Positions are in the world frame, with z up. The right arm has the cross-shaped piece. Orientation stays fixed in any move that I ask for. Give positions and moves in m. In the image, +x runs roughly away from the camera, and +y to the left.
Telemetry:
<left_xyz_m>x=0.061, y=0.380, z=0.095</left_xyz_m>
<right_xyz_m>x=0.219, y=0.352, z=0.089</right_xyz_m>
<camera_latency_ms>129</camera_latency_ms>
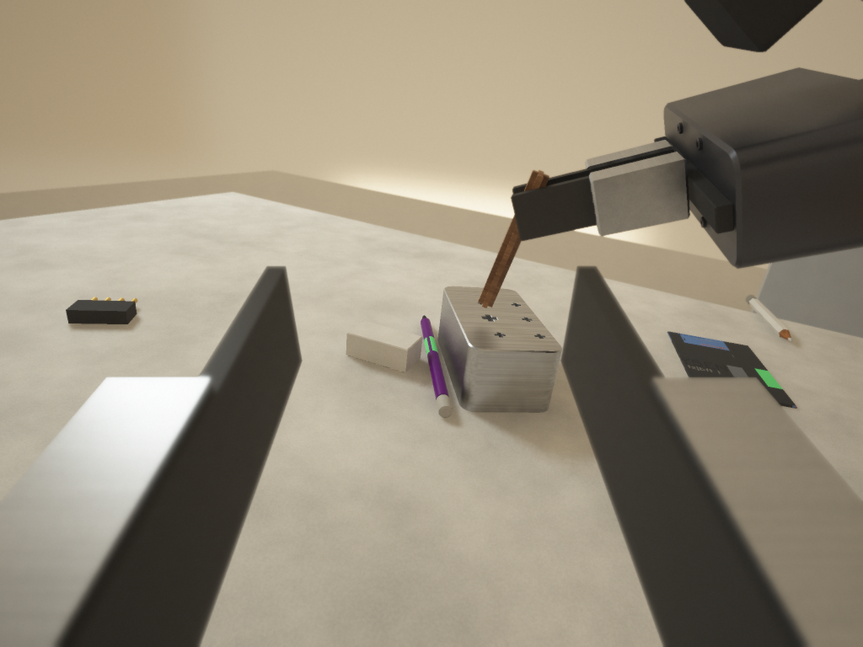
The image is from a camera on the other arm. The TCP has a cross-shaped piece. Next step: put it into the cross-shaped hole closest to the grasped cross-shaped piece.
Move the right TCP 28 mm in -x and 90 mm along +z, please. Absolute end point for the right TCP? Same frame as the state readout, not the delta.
x=0.191, y=0.352, z=0.179
